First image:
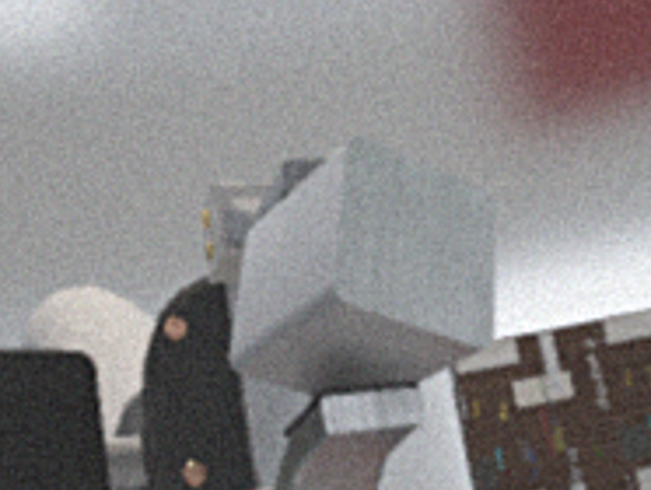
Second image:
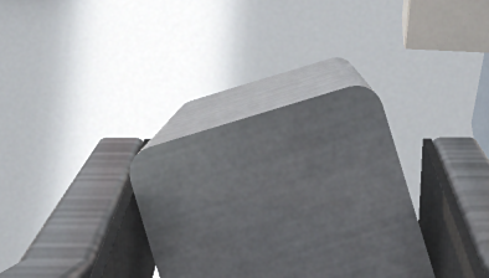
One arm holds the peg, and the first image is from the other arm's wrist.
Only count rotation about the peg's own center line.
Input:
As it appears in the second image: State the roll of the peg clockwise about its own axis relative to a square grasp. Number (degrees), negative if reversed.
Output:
-17

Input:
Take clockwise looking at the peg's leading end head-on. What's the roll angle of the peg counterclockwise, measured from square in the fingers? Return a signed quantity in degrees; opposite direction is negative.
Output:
-17

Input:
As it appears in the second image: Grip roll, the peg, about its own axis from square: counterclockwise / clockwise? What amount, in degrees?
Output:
counterclockwise, 17 deg

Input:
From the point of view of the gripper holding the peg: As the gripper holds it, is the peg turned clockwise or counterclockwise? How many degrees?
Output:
counterclockwise, 17 deg
